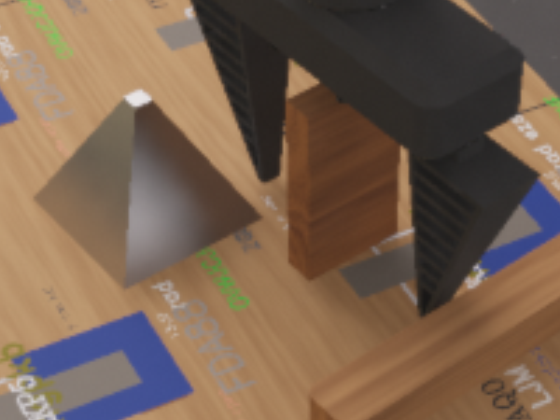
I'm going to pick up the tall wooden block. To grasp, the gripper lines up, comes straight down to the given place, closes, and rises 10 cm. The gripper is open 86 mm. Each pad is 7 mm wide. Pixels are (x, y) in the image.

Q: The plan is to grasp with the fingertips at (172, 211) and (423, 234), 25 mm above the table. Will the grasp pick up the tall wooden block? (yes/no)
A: no
